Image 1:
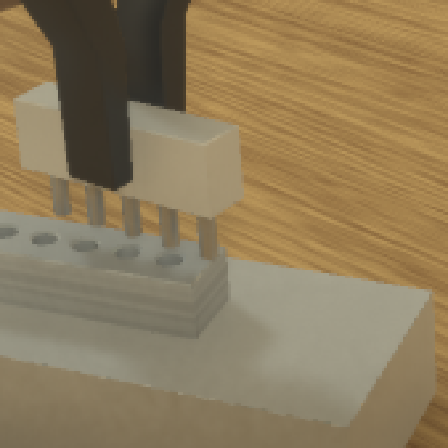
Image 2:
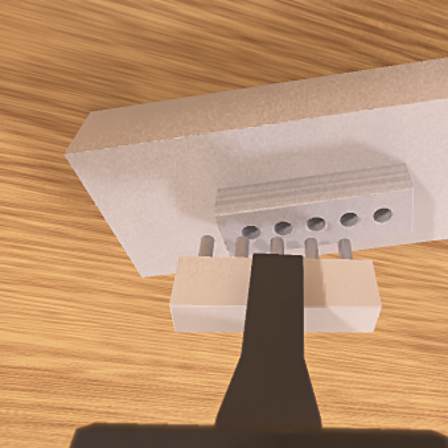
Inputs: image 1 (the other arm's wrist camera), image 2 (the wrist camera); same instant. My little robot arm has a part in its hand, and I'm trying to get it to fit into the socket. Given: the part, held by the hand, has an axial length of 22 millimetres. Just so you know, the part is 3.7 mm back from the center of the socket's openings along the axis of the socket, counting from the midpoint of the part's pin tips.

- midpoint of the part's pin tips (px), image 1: [133, 232]
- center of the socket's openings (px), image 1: [85, 244]
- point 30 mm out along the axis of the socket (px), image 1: [70, 83]
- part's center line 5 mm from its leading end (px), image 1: [131, 206]
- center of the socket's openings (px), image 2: [316, 225]
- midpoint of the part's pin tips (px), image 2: [277, 241]
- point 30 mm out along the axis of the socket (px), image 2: [323, 331]
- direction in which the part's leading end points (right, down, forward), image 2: [-0.06, -0.71, 0.70]
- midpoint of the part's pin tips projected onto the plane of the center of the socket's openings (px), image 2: [277, 230]
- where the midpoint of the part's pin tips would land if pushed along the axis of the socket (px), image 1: [135, 252]
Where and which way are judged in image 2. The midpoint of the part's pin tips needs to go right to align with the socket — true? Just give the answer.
yes
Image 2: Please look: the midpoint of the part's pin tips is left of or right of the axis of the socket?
left
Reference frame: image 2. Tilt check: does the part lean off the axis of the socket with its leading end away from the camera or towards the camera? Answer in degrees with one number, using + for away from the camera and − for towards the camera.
0
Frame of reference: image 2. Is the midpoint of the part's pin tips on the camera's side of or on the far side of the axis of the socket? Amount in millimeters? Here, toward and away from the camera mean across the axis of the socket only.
far side, 1 mm
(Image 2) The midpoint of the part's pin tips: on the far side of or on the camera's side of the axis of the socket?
far side
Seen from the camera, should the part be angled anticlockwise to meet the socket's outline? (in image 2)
Yes
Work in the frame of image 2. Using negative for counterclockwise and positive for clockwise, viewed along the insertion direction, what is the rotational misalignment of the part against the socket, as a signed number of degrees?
+13°
